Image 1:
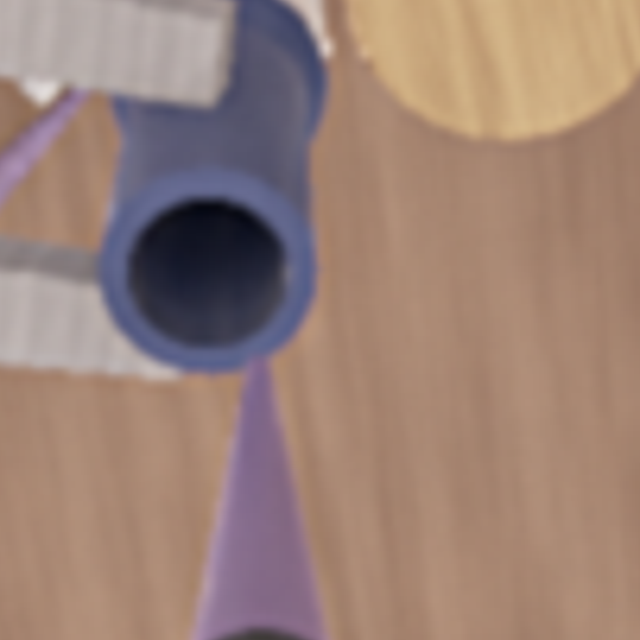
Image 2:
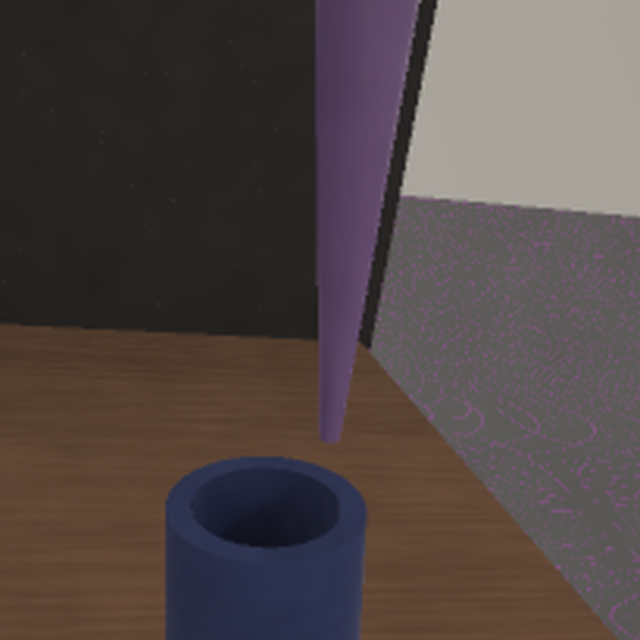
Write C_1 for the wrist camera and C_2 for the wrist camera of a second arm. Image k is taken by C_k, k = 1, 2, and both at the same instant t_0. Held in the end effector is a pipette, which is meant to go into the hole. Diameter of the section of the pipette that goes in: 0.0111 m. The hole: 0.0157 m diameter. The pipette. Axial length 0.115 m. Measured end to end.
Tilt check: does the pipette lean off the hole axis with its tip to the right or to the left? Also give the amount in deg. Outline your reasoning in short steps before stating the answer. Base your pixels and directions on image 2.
Tip at [329, 438]
30 mm back along its center line: [352, 169]
If it were straight, that would be at [341, 169]
The difference has a component of 10.7 px to the right
At about 9.97 px/mm, that's 10.7 / 9.97 = 1.1 mm
Its back end leans asin(1.1 / 30) = 2° that way, so its tip points to the left
Answer: 2° left
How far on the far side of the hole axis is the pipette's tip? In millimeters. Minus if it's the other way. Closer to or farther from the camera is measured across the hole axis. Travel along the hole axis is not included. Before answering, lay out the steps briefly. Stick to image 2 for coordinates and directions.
Image 2: tip at [329, 438], hole at [265, 505]
Image 1: tip at [259, 366], hole at [208, 273]
Let g be the gap along the axis, d the offset away from image 2's camera, and s the offset to the right in image 2
s ≈ 6.5 mm
In image 2 it looks 7.2 mm out along the axis: 0.86 g + 0.51 d - 0.02 s = 7.2
In image 1 it looks 5.3 mm across the axis (right is positive): 0.99 d - 0.11 s = 5.3
Solving: g = 4.9 mm, d = 6.1 mm
Answer: 6.1
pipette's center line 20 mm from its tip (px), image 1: [259, 469]
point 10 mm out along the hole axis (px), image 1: [205, 313]
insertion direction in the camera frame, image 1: [0.01, -0.30, 0.96]
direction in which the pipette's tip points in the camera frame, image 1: [0.01, -0.33, 0.94]
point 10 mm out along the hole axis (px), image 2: [268, 418]
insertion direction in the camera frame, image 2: [-0.02, 0.96, 0.27]
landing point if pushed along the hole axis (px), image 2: [327, 478]
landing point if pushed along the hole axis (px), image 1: [259, 346]
